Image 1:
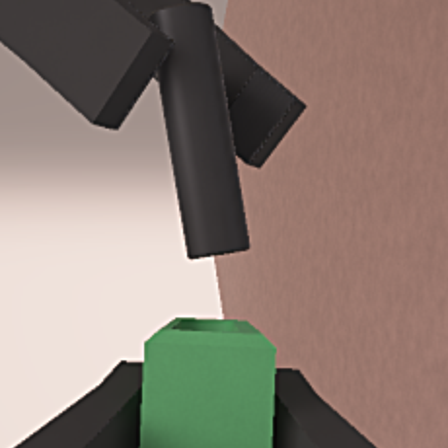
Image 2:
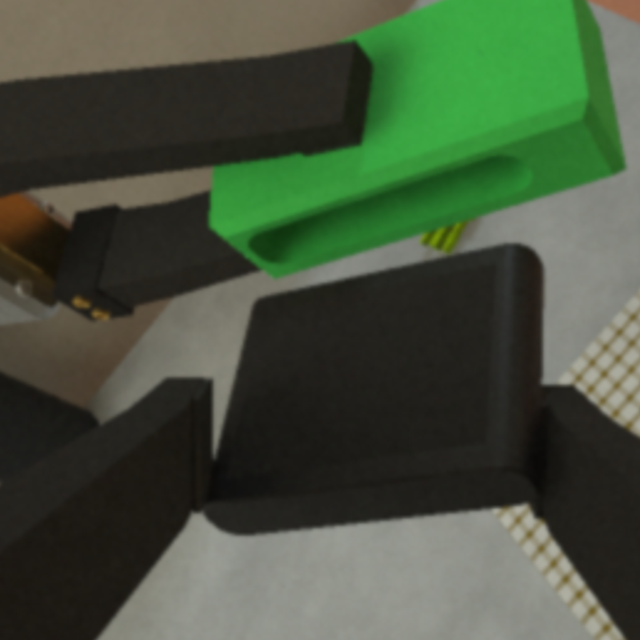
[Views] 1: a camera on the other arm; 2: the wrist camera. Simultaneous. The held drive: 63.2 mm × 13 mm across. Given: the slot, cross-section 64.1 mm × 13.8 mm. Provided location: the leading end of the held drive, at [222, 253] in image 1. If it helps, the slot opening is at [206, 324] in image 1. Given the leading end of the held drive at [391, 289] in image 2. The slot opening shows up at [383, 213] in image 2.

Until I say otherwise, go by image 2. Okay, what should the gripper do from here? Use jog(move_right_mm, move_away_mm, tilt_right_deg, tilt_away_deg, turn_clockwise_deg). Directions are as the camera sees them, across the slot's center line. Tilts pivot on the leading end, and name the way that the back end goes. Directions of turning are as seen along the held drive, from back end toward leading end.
jog(-1.0, -2.6, 8, 10, -2)
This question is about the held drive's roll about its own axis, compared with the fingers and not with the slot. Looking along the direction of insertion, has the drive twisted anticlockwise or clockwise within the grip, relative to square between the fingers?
anticlockwise
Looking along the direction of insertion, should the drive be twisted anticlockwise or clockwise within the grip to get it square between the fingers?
clockwise
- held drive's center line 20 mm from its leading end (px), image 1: [208, 168]
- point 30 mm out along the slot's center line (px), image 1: [212, 197]
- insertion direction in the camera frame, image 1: [-0.05, 1.00, 0.01]
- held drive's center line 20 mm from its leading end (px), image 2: [380, 369]
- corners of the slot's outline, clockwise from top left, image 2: [237, 239], [515, 148], [539, 185], [272, 268]
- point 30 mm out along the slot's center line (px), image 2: [388, 340]
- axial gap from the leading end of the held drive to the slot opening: 0.017 m
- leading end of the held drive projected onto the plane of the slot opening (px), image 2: [388, 220]
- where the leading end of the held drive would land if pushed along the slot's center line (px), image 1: [218, 325]
